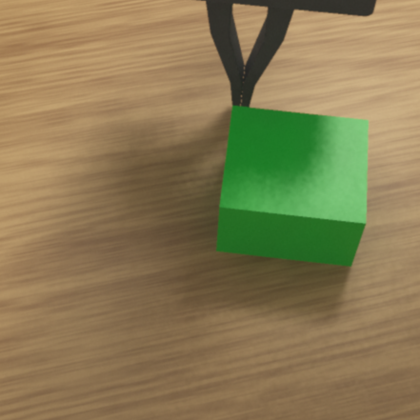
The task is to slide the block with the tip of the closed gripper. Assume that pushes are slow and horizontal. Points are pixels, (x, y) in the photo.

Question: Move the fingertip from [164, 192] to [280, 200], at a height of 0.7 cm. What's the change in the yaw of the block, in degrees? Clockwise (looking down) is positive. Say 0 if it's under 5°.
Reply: 0
